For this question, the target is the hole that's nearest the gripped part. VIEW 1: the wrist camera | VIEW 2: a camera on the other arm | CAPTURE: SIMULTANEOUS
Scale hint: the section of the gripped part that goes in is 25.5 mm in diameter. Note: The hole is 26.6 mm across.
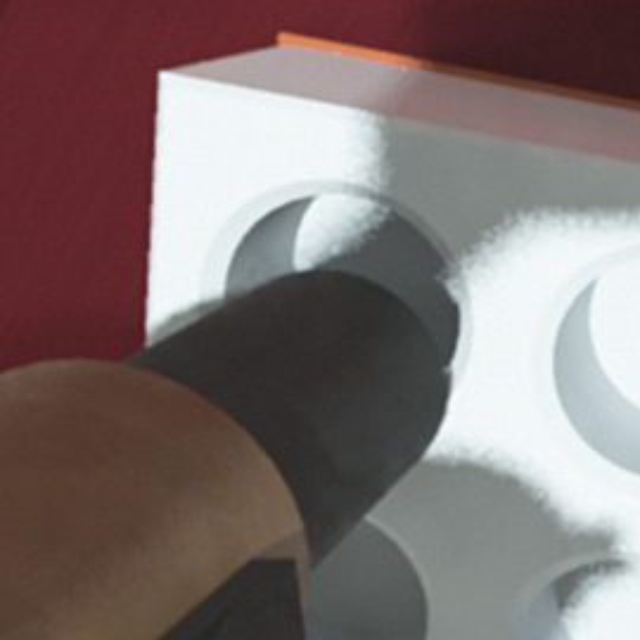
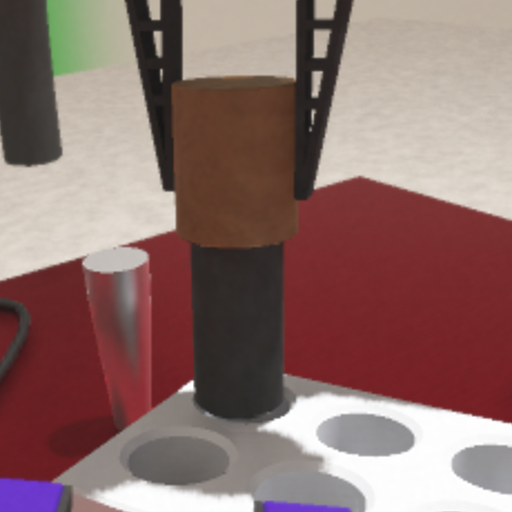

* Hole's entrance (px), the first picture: [336, 315]
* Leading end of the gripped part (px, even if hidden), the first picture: [338, 376]
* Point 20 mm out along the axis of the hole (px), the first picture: [264, 364]
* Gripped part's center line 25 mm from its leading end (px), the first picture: [243, 449]
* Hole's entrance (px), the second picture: [244, 399]
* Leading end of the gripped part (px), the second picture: [239, 402]
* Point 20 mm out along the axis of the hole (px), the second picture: [244, 335]
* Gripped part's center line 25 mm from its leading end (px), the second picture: [238, 321]
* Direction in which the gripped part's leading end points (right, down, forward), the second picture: [0.03, 0.95, 0.30]
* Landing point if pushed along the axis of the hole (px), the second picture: [239, 408]
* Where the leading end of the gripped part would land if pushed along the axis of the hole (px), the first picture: [344, 371]

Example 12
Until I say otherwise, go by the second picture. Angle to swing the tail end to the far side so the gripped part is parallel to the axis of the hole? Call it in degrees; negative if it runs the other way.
0

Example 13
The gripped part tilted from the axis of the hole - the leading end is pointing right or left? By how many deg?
1° right

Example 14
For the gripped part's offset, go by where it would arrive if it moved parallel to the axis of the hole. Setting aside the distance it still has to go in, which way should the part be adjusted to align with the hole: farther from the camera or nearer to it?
Farther
